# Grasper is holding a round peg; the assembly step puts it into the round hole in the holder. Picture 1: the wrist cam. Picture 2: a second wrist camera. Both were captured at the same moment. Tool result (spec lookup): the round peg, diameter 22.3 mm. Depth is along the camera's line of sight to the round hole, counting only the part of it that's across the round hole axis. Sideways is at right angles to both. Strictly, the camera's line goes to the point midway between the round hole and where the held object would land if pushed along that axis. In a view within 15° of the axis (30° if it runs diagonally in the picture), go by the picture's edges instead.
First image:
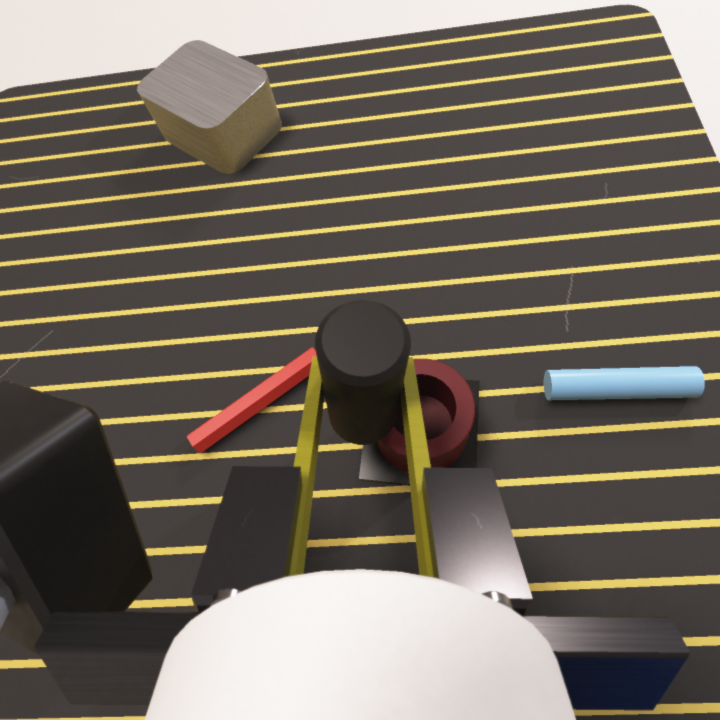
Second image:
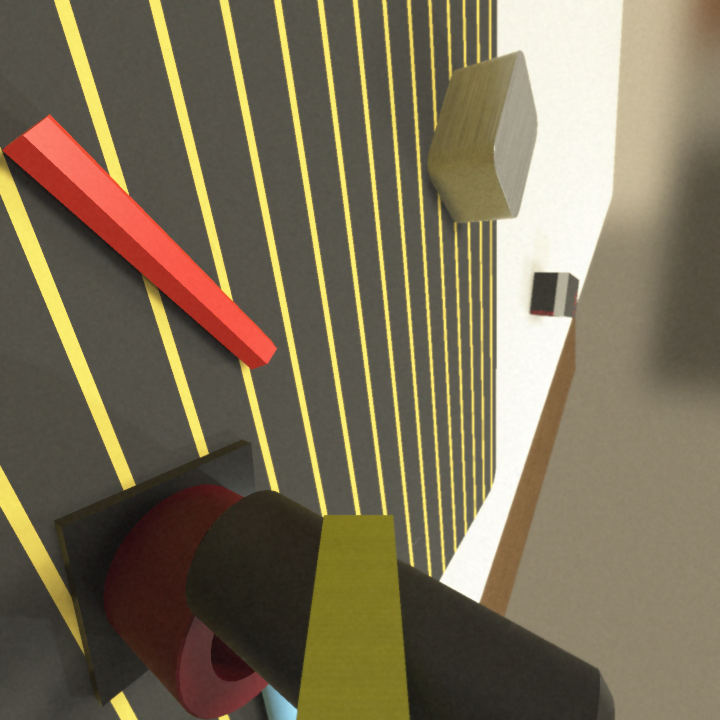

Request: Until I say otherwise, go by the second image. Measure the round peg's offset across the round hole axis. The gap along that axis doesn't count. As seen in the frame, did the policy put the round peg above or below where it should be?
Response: Above
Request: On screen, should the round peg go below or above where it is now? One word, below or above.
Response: below
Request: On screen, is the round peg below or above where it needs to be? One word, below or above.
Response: above
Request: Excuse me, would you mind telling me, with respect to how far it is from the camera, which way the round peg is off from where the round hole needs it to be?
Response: Too near the camera
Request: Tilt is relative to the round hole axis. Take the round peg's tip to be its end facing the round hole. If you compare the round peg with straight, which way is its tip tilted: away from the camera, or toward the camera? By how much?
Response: Toward the camera, 6 degrees
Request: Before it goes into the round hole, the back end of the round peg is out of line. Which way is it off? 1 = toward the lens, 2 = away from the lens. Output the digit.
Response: 2
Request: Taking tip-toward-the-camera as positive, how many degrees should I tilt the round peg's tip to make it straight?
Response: -6 degrees
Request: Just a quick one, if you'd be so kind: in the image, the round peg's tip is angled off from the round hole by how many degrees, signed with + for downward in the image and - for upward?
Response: -2°
